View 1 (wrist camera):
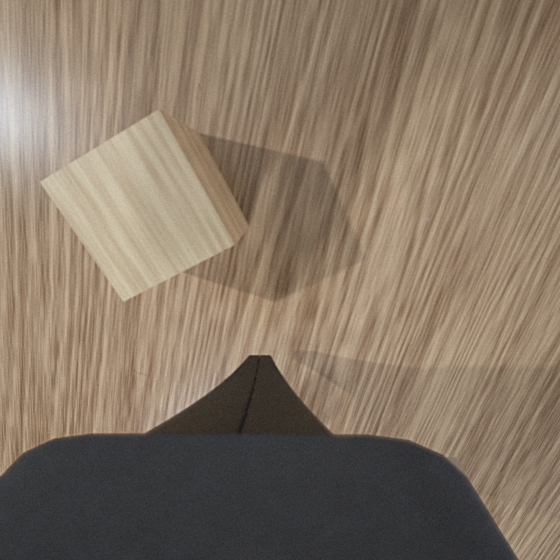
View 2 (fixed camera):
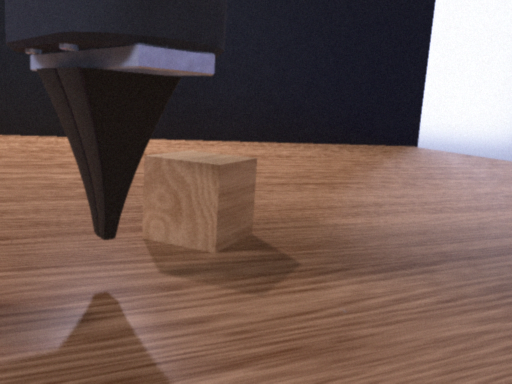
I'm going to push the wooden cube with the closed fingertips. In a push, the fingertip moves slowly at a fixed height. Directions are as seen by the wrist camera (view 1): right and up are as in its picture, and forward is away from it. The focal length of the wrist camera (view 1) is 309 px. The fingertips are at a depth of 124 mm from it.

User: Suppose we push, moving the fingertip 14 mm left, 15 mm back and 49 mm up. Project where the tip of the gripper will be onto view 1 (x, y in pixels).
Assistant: (217, 230)

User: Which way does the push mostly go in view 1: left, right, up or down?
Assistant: up

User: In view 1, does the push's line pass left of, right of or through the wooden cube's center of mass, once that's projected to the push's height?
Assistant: Right of it

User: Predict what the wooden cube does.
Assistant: It slides, and turns counterclockwise by about 10° (seen from above).
